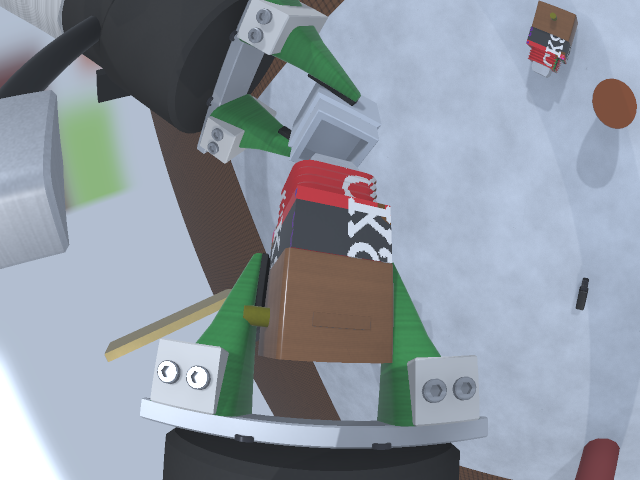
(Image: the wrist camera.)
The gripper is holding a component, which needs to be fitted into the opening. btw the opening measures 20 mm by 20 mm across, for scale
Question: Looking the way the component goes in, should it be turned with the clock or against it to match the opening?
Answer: With it
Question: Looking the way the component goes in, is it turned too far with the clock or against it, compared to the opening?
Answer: Against it
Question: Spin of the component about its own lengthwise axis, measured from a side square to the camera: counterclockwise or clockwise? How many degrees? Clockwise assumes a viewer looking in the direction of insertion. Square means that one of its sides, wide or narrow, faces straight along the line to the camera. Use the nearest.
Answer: clockwise, 18°
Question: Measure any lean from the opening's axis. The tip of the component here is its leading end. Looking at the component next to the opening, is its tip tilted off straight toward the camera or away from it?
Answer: Its tip is tilted off toward the camera.
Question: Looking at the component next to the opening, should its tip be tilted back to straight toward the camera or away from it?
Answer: Its tip should be tilted back away from the camera.
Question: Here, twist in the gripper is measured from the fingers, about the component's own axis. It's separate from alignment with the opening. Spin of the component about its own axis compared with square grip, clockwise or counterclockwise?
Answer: clockwise
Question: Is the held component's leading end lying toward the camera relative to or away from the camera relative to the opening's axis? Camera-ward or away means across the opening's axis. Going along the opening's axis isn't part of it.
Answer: away
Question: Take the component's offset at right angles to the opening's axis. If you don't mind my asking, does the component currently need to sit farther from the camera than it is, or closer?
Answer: closer
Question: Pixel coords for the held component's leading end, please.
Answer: [327, 167]
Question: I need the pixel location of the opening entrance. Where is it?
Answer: [332, 150]
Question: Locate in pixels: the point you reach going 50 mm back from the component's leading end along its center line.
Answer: [320, 302]
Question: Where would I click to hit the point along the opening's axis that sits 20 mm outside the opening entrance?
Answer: [331, 183]
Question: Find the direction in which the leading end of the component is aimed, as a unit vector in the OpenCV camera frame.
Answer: [0.05, -0.93, 0.36]
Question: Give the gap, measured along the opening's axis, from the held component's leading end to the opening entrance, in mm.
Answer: 7.4 mm
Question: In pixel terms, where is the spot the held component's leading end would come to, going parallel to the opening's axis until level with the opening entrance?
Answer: [328, 156]
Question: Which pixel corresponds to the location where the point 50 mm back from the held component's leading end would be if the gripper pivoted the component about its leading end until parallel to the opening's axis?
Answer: [321, 283]
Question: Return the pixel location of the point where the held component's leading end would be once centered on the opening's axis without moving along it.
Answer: [332, 161]
